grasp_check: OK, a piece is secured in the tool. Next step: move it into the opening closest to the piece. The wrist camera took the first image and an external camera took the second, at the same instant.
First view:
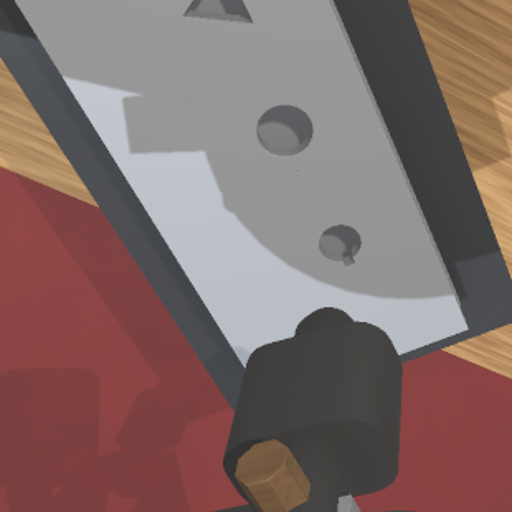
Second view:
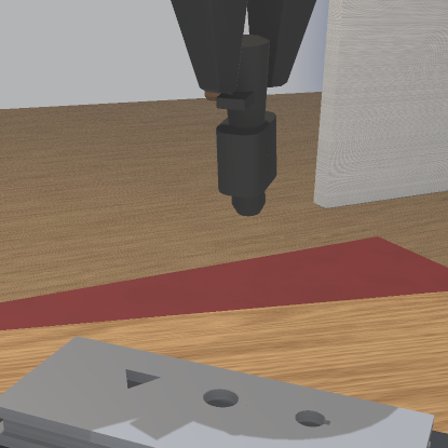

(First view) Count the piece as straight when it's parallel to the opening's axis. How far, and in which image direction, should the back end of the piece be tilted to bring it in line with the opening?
9.2° to the right

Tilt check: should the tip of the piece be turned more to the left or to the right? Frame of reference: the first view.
left

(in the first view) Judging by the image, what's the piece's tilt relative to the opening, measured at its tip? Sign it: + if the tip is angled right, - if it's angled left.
9.2°

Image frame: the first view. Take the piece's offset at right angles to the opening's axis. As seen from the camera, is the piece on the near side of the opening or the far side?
far

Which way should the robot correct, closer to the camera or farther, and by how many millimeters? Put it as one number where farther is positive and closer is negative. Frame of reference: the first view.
-3.1 mm

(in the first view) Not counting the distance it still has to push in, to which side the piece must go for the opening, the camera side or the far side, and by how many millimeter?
To the camera side, 3.1 mm.

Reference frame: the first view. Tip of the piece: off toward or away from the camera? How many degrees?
Toward, 1.8°

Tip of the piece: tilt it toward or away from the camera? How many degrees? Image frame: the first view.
Away, 1.8°

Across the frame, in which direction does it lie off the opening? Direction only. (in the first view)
right

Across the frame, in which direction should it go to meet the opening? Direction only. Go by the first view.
left

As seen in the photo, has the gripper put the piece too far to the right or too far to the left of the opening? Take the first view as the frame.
It has put it too far to the right.
